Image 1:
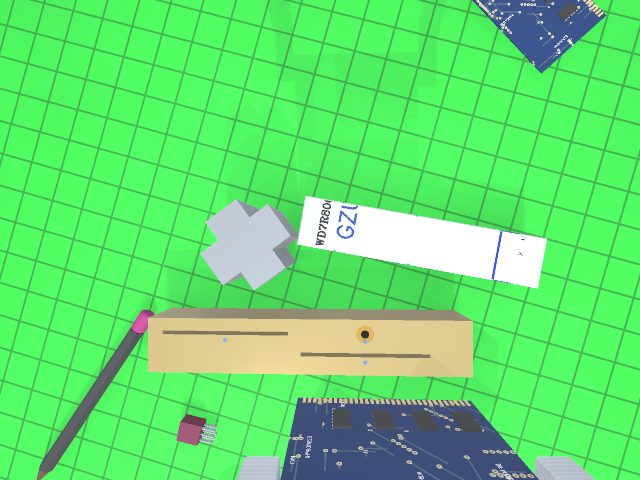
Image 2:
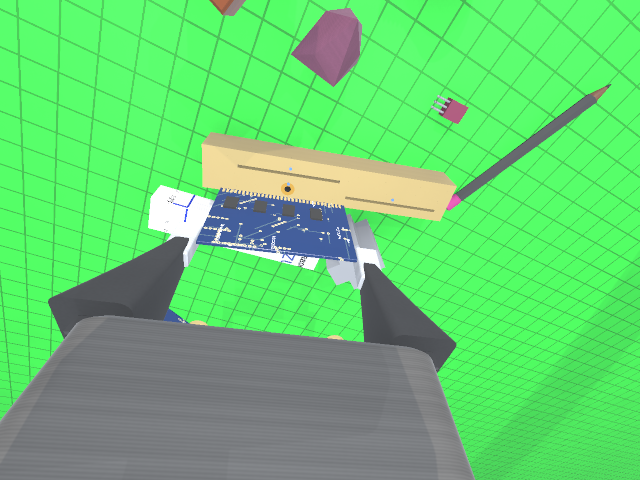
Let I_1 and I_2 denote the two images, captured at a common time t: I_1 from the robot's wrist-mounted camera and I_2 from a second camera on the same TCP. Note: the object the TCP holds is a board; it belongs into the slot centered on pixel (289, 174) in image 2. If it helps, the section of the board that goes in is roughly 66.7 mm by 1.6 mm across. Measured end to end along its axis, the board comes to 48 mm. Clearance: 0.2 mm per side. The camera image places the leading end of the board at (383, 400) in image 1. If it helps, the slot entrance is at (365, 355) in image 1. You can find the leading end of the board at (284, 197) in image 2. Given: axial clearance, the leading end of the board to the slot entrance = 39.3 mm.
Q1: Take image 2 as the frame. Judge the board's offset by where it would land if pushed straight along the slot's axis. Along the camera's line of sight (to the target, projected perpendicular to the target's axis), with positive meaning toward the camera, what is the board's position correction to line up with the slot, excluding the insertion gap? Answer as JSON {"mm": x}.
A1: {"mm": -3}

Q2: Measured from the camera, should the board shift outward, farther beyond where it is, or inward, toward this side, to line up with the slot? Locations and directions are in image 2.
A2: Outward

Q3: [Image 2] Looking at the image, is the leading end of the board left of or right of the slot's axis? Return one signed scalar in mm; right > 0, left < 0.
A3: -3

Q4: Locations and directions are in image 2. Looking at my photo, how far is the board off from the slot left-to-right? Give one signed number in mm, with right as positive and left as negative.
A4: -3 mm

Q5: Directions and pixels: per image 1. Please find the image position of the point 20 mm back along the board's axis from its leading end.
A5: (393, 432)

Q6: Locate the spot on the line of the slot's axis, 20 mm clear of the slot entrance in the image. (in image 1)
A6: (369, 371)

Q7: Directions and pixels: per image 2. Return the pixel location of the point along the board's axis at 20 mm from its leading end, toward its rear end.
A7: (282, 217)

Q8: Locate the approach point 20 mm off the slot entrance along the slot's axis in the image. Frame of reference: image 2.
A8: (289, 187)

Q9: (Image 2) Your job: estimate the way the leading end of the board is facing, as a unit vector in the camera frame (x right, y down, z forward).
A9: [-0.06, -0.58, 0.81]

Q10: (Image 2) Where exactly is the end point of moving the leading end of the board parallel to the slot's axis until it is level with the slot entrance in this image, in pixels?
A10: (286, 169)

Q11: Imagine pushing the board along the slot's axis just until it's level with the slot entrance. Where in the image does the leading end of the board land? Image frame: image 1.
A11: (370, 361)
